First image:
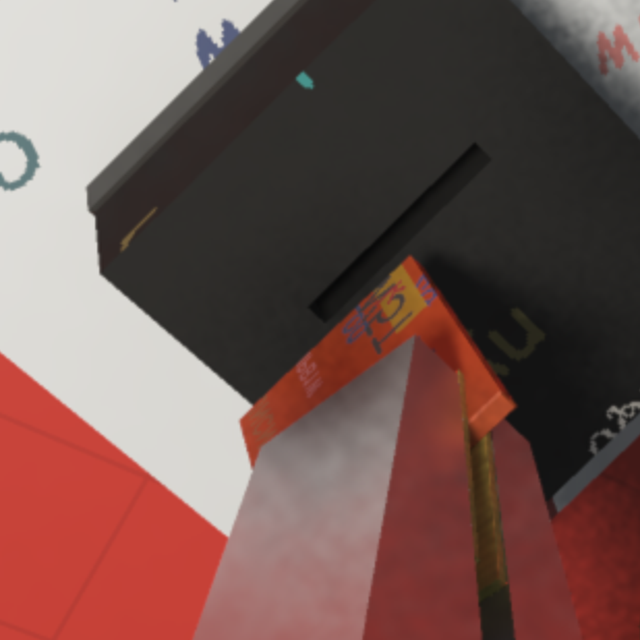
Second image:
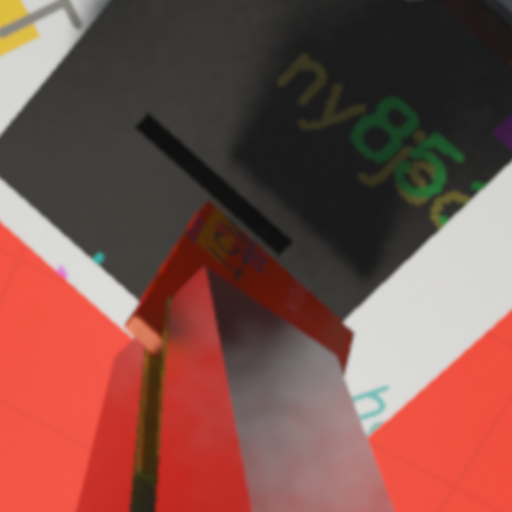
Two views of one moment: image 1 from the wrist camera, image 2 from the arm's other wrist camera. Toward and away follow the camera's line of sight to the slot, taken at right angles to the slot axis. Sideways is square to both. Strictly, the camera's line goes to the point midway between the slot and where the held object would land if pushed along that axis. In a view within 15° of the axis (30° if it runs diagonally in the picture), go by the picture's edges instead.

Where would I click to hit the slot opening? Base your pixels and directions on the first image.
(399, 233)
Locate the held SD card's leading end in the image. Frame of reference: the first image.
(330, 343)
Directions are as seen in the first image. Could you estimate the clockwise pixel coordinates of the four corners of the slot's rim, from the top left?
(307, 307), (475, 141), (492, 159), (325, 323)
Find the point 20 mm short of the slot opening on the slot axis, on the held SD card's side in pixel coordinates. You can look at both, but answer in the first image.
(447, 304)
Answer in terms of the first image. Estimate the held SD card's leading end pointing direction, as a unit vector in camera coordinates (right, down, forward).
[-0.19, -0.26, 0.95]
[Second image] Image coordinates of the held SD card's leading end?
(276, 271)
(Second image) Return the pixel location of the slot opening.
(214, 184)
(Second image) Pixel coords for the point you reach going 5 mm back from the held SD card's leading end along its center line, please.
(269, 288)
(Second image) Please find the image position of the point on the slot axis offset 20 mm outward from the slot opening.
(175, 244)
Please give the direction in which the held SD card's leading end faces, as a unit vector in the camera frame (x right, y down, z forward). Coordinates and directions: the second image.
[0.23, -0.27, 0.93]
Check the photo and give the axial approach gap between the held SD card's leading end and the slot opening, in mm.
7.5 mm
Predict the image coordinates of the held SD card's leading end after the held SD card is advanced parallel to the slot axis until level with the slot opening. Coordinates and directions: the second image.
(286, 247)
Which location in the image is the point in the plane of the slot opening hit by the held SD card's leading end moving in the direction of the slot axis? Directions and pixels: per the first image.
(318, 315)
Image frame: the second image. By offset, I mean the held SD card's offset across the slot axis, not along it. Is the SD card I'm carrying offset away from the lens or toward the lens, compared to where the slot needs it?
It's offset away from the lens.
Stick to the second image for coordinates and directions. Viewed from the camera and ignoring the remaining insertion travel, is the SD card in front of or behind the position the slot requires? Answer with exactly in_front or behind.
behind
